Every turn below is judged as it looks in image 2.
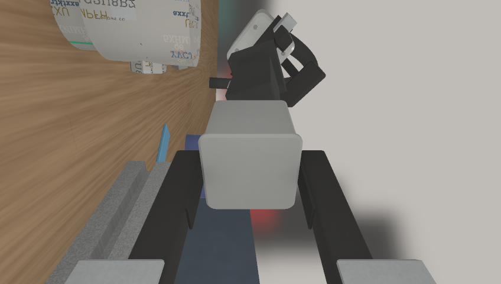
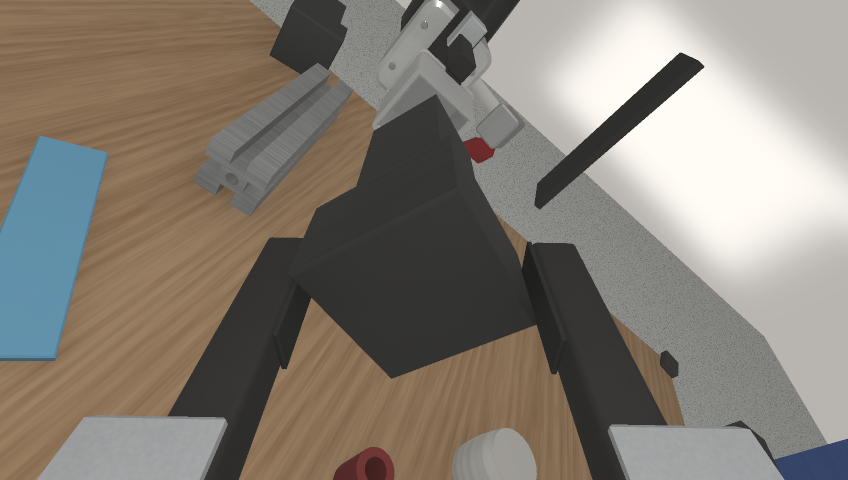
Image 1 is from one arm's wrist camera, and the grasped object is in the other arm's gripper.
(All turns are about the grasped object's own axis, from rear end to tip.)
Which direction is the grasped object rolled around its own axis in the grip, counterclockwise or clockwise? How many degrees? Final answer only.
31 deg counterclockwise
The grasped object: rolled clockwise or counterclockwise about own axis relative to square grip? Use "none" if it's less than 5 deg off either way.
Counterclockwise
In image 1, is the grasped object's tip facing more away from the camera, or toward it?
Toward
